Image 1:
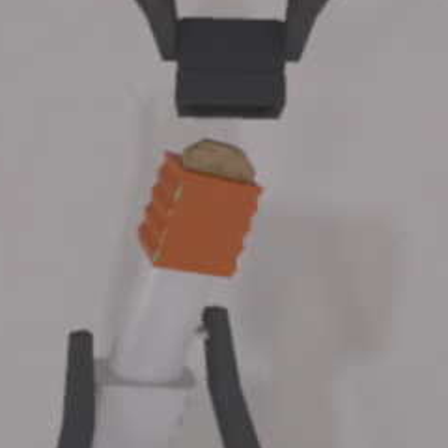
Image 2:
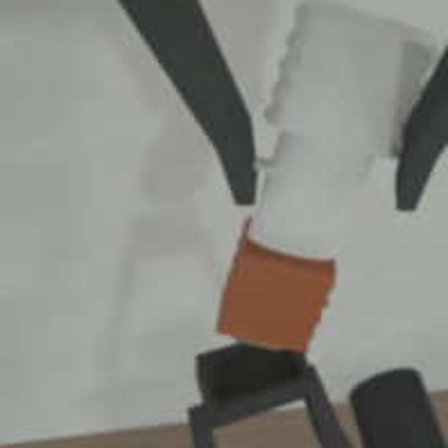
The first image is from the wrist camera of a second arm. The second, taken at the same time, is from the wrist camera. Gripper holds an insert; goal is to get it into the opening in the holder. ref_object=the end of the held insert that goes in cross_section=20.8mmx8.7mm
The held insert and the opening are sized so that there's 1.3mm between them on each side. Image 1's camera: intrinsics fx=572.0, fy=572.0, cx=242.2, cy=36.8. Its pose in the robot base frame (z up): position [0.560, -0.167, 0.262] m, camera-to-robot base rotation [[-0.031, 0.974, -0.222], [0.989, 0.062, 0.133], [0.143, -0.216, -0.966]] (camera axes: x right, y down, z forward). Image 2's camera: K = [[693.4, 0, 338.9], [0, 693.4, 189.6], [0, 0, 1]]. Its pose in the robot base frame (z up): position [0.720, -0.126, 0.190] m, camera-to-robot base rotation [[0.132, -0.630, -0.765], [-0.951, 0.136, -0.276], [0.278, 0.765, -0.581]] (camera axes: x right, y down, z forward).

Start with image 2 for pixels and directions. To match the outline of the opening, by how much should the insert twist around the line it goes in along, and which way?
Anticlockwise, 26°.
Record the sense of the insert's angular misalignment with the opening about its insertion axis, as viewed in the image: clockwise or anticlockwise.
clockwise
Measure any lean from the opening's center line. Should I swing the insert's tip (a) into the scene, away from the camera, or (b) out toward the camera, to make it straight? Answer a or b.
a
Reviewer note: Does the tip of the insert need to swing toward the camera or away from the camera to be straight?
The tip needs to swing 28° away from the camera.
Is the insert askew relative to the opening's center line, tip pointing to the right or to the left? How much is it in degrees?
4° left
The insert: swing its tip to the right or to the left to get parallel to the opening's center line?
right
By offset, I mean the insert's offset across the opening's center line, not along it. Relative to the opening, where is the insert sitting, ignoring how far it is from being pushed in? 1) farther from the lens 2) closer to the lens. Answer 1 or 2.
1
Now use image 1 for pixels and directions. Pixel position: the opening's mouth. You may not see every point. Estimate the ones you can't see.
x=229, y=111
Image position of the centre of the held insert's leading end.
x=222, y=144
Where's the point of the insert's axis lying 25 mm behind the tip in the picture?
x=191, y=233
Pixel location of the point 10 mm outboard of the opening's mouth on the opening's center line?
x=229, y=149
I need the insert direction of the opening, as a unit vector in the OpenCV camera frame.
[0.01, -0.92, 0.38]
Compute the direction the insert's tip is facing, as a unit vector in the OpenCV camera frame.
[0.33, -0.94, 0.01]
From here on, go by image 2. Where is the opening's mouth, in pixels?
x=255, y=367
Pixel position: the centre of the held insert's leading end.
x=257, y=339
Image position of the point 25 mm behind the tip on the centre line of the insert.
x=283, y=267
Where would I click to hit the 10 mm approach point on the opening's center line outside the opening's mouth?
x=258, y=356
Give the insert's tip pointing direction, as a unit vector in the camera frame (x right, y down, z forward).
[-0.31, 0.81, 0.50]
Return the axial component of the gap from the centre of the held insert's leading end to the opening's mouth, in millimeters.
8
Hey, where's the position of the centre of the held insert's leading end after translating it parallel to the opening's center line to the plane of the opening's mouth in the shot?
x=255, y=347
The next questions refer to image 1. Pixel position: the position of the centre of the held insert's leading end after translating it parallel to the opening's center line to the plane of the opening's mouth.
x=223, y=116
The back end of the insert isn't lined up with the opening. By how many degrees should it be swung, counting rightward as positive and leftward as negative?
+18°
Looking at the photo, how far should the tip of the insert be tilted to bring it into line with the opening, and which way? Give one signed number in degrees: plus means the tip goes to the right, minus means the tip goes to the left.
-18°
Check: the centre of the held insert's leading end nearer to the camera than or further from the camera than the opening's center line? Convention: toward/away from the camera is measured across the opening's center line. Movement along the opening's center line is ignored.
further
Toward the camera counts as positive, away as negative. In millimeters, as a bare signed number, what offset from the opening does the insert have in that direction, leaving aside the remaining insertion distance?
-5
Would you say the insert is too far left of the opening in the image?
Yes
